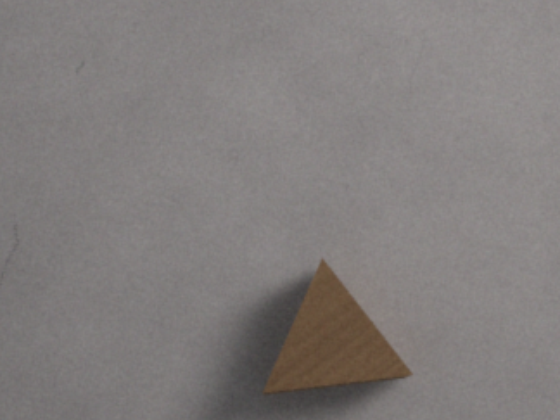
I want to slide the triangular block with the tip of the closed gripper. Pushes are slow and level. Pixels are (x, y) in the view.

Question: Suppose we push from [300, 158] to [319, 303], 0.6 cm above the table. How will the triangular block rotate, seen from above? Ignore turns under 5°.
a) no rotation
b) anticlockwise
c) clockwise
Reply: a
